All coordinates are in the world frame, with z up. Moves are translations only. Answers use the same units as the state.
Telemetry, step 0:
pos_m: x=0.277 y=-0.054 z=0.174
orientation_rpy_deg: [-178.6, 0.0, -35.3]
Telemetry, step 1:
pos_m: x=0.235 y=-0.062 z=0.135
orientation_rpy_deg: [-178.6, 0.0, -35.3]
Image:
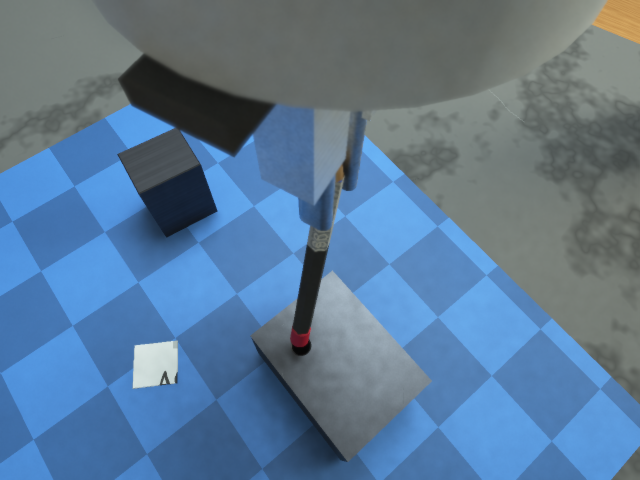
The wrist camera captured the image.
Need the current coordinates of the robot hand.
x=0.235 y=-0.062 z=0.135
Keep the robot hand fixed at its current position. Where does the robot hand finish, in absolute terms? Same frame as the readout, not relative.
x=0.235 y=-0.062 z=0.135
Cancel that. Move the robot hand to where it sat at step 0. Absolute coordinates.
x=0.277 y=-0.054 z=0.174
